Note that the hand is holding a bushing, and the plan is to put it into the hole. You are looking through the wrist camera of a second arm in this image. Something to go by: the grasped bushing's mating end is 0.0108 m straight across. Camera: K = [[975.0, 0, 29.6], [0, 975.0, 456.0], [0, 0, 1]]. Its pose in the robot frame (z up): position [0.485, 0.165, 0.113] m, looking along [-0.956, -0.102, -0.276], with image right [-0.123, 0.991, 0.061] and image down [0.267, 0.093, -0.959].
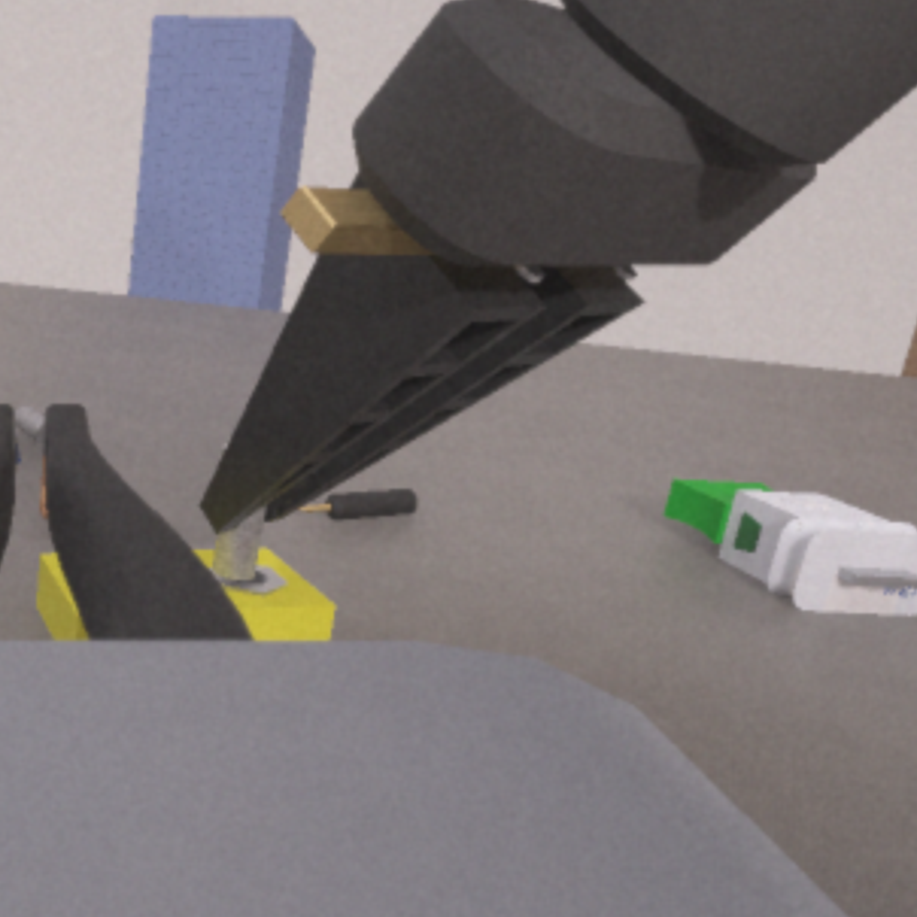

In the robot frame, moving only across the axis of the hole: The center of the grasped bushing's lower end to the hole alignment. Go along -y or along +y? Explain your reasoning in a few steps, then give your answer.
Move right ≈ 3.5 mm, along [0.13, 0.99, 0.00]
Move to the far side ≈ 4.1 mm, along [-0.99, 0.13, 0.00]
y: 3.5 × 0.99 + 4.1 × 0.13 = 4.0 mm
=> +y
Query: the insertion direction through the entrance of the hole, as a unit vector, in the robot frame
[0.00, 0.00, -1.00]
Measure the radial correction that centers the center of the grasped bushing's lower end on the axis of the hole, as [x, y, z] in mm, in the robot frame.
[-3.6, 4.0, 0.0]
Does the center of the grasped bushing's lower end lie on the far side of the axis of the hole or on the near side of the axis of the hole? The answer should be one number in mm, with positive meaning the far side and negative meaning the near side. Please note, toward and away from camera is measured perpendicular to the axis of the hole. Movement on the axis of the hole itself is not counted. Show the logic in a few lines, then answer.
Bottom at [233, 571], hole at [246, 576]
Gap along the axis ≈ 2.4 mm
Pushed straight in, it lands at [232, 579]
Its miss has a component of 5.9 px to the near side
Scale that way ≈ 1.45 px/mm
Offset = 5.9 / 1.45 = 4.1 mm
=> -4.1
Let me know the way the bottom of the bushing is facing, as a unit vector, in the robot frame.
[-0.03, -0.03, -1.00]
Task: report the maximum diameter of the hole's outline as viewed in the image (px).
44
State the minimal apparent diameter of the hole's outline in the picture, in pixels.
16
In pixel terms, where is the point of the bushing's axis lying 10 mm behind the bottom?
[239, 535]
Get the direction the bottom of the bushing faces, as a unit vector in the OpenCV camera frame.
[-0.08, 0.95, 0.30]
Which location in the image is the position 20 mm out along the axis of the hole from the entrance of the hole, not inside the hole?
[256, 503]
